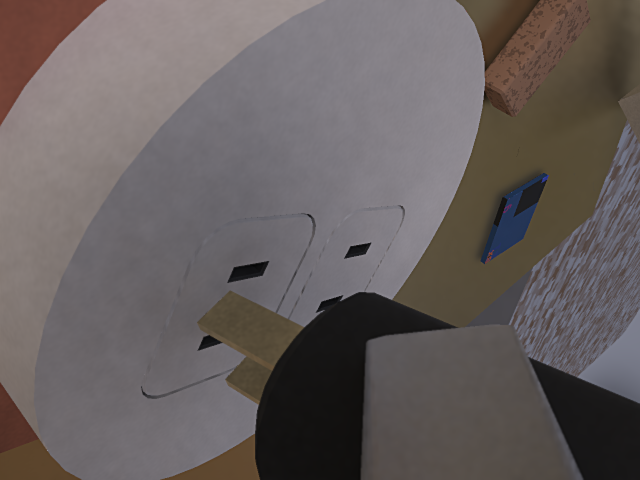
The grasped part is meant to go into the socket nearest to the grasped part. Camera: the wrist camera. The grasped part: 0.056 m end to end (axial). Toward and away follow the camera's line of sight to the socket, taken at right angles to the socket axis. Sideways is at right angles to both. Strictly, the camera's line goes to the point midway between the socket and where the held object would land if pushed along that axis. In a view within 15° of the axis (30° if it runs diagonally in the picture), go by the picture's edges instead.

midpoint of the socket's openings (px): [233, 305]
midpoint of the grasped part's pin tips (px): [227, 338]
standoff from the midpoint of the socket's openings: 4.8 mm
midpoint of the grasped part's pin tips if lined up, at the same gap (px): [254, 325]
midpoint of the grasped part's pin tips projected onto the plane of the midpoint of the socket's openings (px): [205, 317]

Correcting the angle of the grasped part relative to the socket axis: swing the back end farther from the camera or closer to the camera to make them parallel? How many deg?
11.2° farther

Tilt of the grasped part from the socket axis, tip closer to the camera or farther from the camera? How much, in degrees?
11.2° farther

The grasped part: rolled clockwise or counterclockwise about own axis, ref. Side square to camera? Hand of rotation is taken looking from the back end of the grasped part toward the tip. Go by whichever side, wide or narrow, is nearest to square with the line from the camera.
clockwise

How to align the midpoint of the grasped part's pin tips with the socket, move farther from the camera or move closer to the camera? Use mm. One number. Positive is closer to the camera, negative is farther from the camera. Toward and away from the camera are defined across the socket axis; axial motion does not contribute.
-3.4

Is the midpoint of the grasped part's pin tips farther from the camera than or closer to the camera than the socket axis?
closer

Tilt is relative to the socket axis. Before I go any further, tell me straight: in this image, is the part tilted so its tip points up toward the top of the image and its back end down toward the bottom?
No

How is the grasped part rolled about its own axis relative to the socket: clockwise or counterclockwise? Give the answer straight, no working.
counterclockwise
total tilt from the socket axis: 16.6°
